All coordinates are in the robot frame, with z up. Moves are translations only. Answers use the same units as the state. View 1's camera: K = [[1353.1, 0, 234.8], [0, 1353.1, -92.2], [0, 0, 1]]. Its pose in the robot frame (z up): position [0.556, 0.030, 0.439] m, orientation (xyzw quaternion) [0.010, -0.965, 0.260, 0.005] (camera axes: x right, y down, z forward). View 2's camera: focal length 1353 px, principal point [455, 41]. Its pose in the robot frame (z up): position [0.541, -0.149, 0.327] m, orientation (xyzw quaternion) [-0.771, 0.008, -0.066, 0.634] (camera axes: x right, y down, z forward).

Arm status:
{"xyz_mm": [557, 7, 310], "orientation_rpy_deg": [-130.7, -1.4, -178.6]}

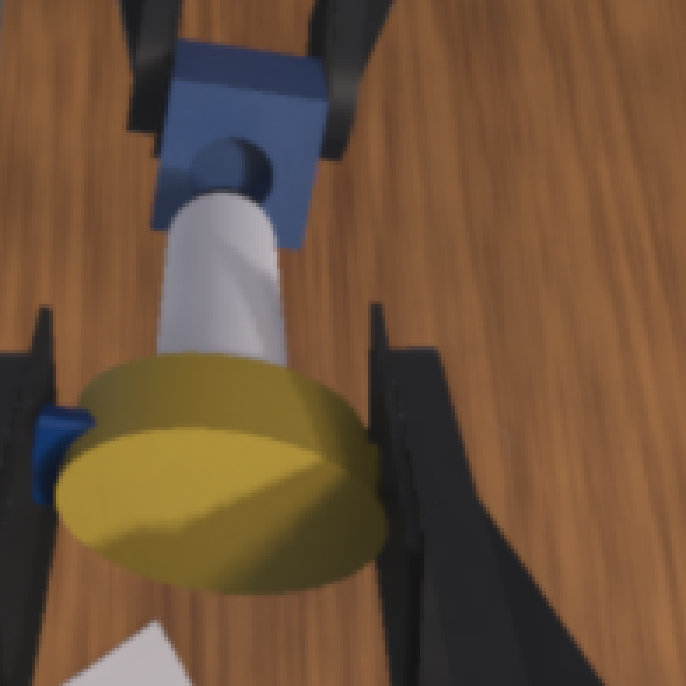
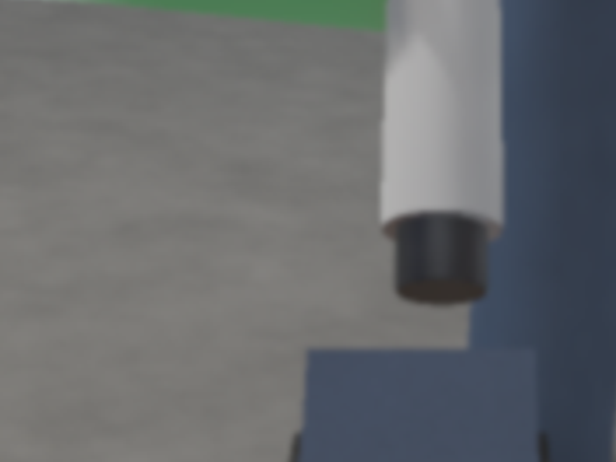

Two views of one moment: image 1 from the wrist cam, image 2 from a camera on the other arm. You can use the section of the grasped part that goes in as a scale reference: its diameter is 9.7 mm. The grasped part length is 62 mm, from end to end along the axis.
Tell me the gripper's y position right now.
7 mm
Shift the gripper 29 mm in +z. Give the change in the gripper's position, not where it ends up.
[0, 0, 29]
